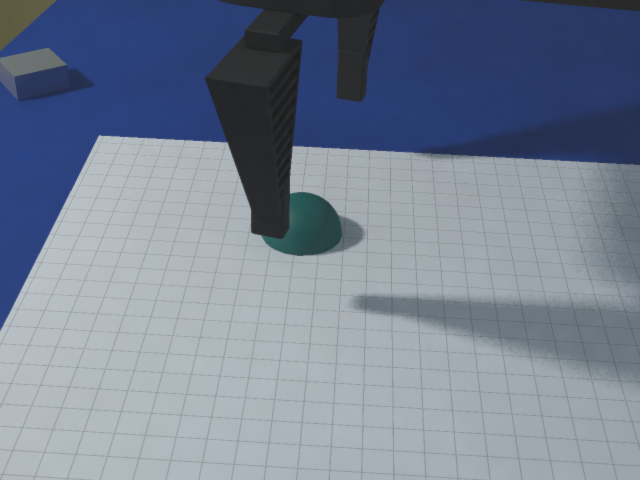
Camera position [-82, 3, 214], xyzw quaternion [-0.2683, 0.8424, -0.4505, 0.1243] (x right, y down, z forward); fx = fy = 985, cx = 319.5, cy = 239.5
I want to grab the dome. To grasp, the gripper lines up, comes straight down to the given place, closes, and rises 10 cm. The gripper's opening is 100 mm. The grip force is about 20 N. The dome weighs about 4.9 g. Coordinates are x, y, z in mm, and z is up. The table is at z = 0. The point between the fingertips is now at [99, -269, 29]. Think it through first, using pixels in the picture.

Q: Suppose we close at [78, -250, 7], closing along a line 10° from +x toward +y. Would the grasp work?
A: Open fingertips: [213, 212] and [460, 283]
Their height above the table: 7 mm
Way in: clear.
The fingers overlap it by 7 mm from their tips.
They only catch its edge, so the first finger pushes it aside.
Answer: No
